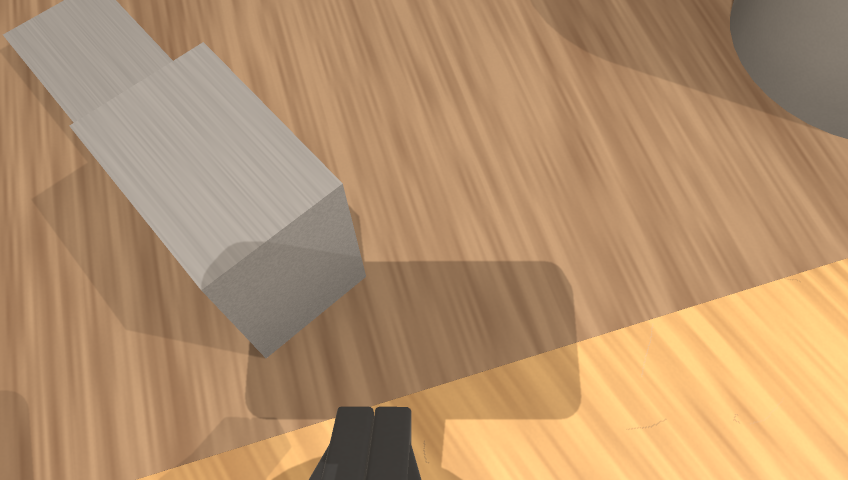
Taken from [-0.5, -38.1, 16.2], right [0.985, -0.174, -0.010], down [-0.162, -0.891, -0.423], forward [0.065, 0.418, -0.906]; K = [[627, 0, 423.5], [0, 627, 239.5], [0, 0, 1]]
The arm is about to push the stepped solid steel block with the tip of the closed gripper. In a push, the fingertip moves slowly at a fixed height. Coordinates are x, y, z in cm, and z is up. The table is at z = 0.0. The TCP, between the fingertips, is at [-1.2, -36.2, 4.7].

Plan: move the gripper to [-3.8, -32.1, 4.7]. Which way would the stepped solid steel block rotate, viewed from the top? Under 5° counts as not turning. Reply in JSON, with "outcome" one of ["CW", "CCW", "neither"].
{"outcome": "neither"}

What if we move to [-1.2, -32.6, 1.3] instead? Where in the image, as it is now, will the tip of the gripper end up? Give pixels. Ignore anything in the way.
[365, 299]

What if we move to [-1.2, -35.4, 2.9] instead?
[376, 397]
